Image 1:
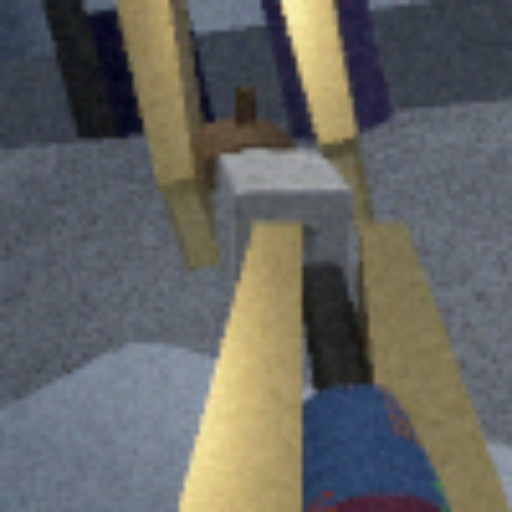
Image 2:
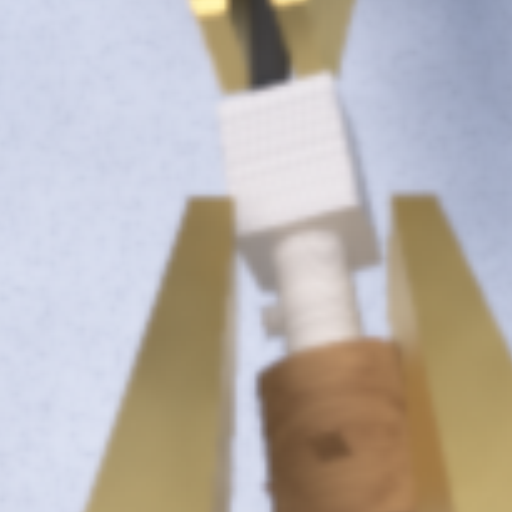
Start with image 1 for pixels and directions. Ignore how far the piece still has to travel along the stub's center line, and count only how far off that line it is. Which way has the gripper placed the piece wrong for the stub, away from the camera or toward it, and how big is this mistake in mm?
Toward the camera, 2.7 mm.
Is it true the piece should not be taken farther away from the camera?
No
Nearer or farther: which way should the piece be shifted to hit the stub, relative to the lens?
Farther
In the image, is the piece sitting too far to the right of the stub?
No
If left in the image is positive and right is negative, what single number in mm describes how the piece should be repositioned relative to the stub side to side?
-2.4 mm
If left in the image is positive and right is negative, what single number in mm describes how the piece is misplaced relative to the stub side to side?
+2.4 mm
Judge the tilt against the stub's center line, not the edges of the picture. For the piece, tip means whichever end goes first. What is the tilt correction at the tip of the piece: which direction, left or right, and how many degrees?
Left, 6°
